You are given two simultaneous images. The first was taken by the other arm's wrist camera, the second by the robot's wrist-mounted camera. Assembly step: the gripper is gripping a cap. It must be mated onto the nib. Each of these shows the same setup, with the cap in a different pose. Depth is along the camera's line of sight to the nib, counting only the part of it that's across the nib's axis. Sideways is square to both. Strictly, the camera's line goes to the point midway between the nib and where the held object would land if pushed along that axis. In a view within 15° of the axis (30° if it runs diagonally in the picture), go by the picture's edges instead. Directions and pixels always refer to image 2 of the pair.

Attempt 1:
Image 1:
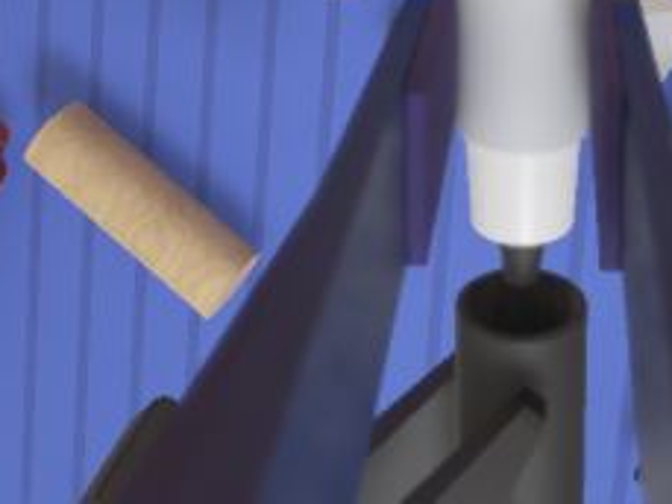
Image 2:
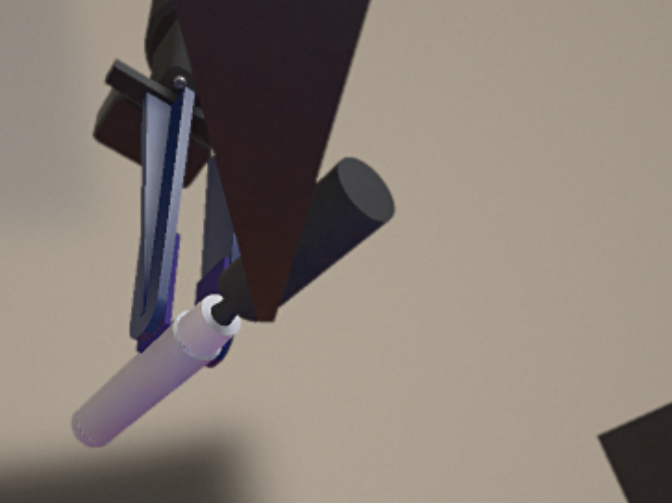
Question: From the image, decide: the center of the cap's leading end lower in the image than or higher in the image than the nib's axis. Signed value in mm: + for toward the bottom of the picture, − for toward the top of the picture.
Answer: 0
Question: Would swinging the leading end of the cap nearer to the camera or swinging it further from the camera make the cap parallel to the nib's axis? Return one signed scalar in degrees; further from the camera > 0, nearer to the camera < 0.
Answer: 0
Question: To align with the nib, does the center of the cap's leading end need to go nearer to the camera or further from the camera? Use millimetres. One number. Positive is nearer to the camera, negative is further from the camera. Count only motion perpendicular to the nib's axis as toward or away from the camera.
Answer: 0
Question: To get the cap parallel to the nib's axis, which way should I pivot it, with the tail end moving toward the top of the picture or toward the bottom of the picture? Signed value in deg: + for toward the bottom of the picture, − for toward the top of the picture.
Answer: 0
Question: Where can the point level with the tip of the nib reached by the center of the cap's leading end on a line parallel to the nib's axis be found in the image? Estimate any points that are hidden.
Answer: (237, 300)

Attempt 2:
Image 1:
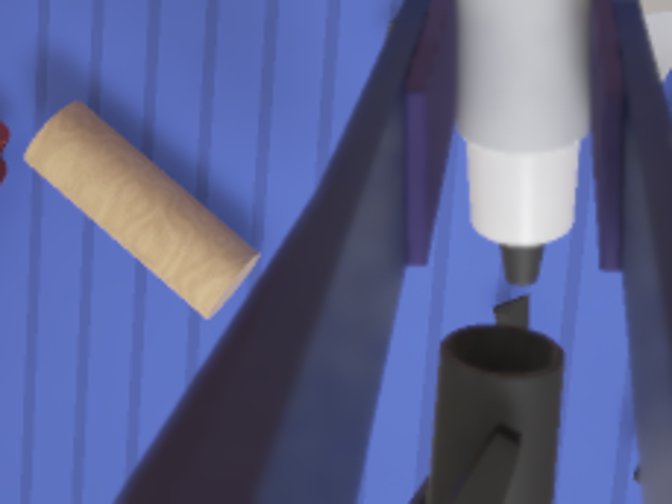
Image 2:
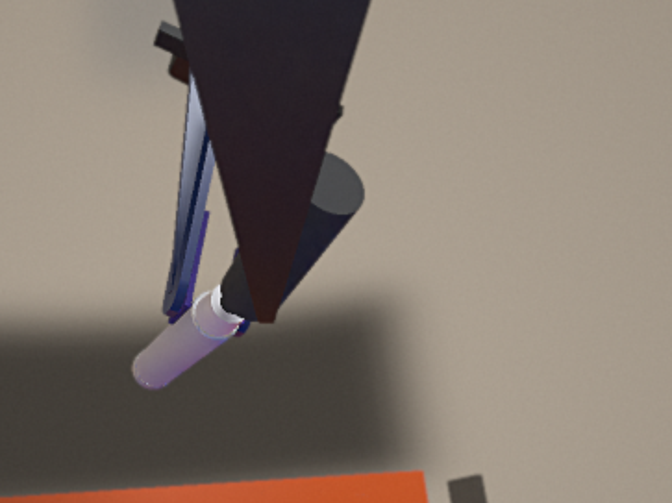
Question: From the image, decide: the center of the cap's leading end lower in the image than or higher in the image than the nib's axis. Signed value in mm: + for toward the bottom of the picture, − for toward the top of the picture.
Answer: +2
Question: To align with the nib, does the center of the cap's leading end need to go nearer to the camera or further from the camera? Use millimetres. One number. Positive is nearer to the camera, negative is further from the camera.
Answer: -8
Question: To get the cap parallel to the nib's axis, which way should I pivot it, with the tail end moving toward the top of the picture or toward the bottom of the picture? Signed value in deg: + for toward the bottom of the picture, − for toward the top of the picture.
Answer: +9
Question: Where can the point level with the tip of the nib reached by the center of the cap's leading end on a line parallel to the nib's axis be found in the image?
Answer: (229, 311)

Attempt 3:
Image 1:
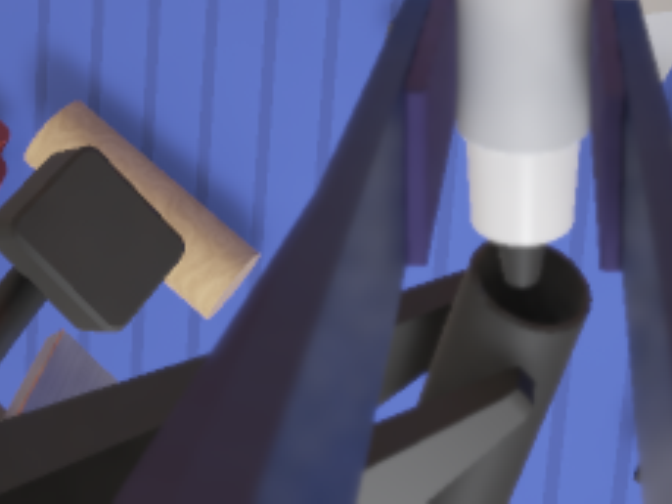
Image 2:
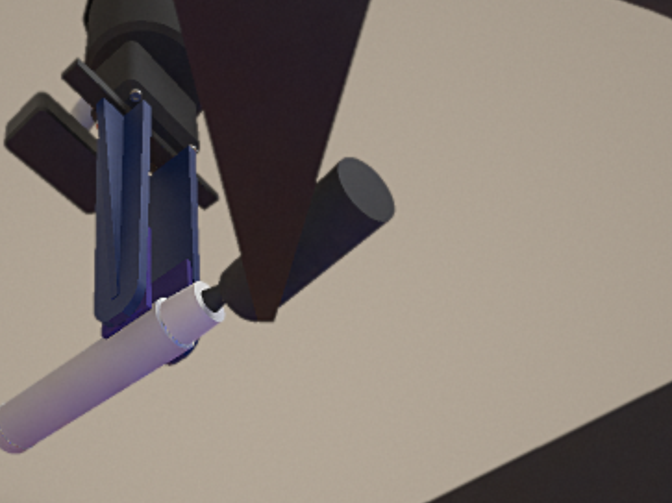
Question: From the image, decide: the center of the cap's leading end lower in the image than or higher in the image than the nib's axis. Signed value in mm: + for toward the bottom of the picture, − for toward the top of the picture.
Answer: +4
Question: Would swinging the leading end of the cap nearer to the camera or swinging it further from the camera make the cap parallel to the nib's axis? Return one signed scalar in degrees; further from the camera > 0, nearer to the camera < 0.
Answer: -19
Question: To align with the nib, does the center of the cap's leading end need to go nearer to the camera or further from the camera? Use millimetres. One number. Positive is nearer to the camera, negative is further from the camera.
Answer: -3
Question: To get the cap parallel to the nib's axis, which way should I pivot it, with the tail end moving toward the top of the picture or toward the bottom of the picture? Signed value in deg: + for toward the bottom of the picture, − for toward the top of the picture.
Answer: +7
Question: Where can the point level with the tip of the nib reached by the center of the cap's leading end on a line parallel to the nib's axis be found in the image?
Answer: (236, 300)

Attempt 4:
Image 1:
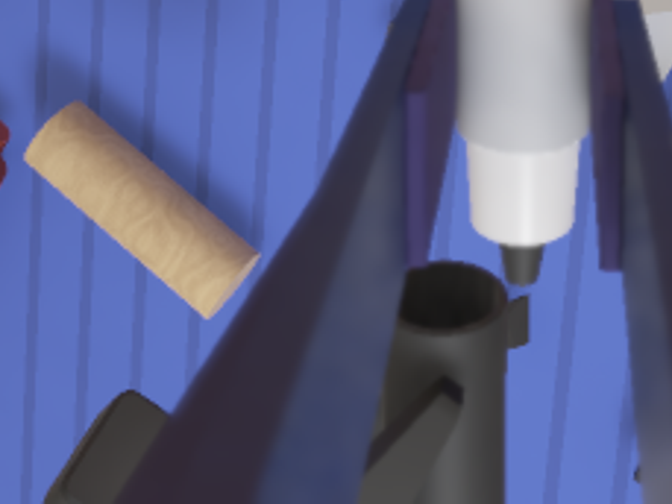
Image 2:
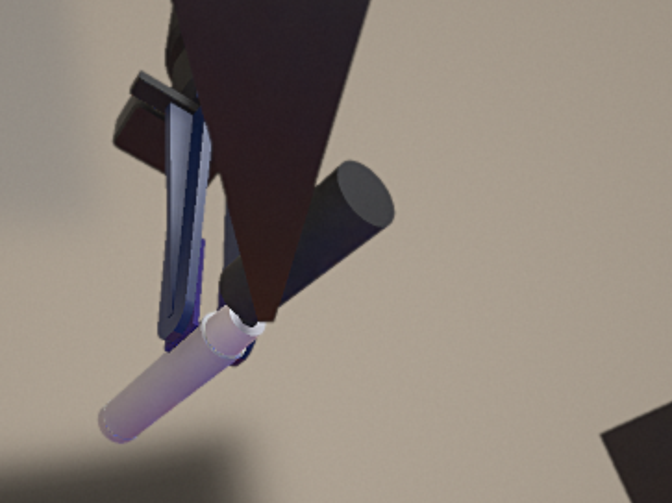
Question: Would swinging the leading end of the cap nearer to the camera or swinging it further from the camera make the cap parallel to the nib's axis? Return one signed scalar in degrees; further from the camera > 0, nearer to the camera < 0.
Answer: -2
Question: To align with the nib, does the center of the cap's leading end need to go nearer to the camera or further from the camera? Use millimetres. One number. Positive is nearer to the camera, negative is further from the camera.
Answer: -12
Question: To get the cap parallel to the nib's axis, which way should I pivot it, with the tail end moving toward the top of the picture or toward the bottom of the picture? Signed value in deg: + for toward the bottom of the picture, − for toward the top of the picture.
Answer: -1
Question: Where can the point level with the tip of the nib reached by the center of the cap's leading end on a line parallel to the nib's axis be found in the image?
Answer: (232, 304)

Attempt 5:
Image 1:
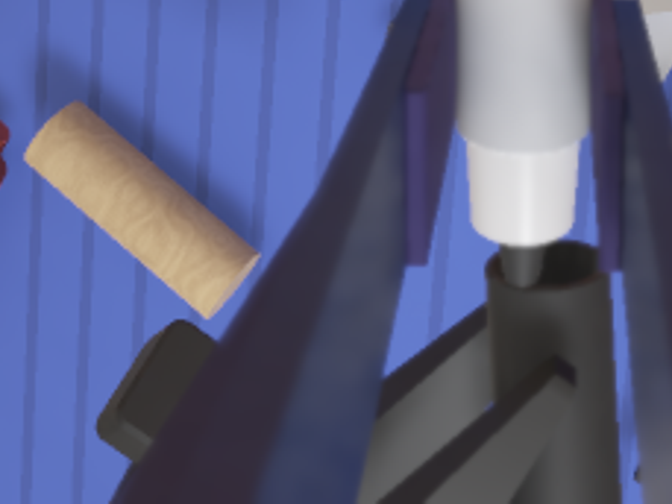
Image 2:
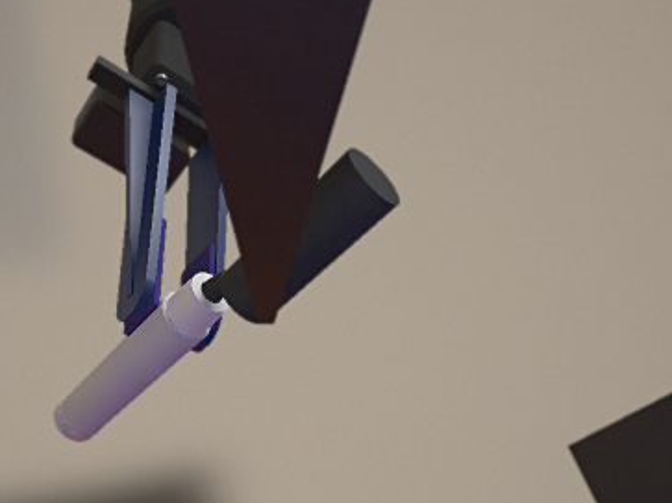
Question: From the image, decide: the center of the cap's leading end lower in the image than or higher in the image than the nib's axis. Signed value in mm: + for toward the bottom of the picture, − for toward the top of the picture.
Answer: +8
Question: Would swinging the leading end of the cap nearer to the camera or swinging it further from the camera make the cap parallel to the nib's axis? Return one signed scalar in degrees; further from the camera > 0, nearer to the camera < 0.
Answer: +8
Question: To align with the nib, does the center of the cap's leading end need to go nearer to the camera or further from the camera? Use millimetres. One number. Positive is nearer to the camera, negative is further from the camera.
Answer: -6
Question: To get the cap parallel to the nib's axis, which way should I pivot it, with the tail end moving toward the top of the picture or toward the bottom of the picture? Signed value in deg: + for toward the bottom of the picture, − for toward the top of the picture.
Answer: +1
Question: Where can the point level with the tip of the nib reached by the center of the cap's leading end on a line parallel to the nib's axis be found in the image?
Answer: (237, 303)
